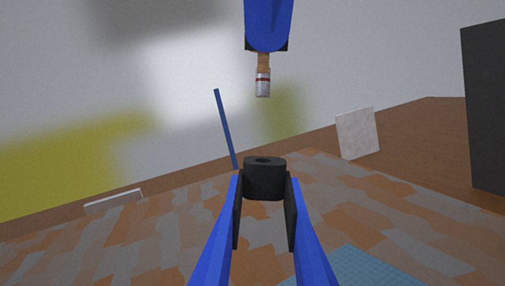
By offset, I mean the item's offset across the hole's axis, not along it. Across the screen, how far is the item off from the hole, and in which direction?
1.5 mm to the left

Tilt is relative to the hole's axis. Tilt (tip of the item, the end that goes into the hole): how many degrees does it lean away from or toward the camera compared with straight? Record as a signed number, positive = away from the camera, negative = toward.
-12°

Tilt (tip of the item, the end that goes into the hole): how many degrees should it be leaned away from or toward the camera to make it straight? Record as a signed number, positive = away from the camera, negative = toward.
12°
